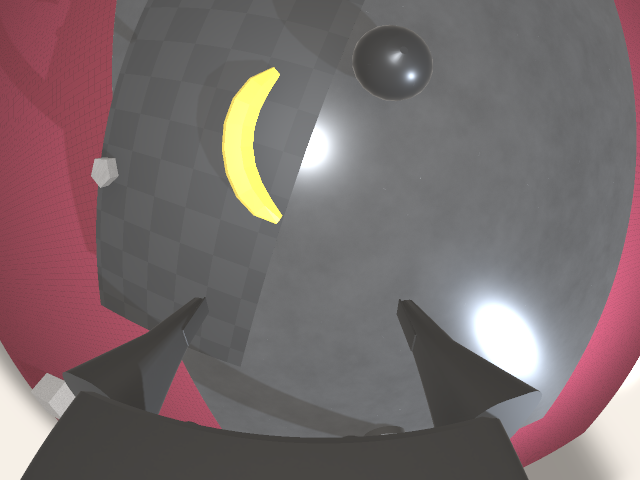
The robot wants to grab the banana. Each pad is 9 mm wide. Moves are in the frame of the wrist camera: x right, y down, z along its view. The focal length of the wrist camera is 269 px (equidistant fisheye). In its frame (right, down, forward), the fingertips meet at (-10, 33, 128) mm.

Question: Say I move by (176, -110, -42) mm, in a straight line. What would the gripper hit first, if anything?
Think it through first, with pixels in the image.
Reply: Path of the gripper's tip: (299, 308) to (595, 112)
Height above the table: 169 mm to 169 mm
Nothing is in the way.
Answer: Nothing

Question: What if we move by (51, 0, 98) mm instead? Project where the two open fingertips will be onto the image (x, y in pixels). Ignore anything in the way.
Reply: (311, 279) and (421, 277)

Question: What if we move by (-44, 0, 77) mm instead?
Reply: (196, 280) and (312, 283)

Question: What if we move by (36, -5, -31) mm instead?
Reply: (260, 315) and (493, 306)

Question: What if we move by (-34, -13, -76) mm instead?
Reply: (40, 303) and (343, 343)
